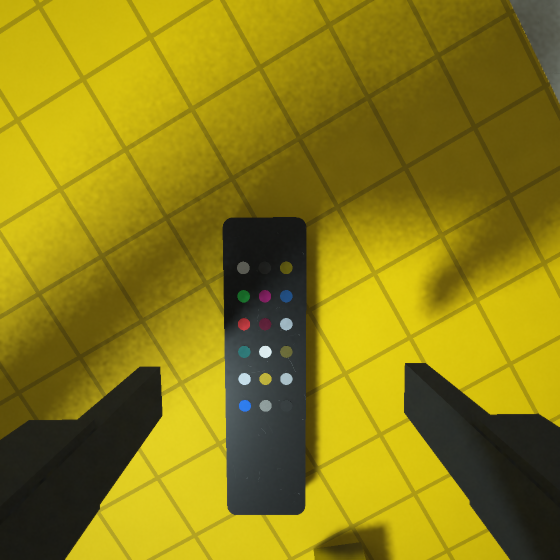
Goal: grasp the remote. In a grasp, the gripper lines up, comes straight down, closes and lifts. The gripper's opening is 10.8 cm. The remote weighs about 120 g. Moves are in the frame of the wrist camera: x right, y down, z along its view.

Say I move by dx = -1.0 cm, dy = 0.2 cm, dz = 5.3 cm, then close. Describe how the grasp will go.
It's held firmly, and lifts cleanly.

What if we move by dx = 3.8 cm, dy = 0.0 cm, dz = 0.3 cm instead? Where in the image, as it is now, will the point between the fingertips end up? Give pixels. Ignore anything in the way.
(367, 387)

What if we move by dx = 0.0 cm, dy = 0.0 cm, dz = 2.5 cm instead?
(282, 374)
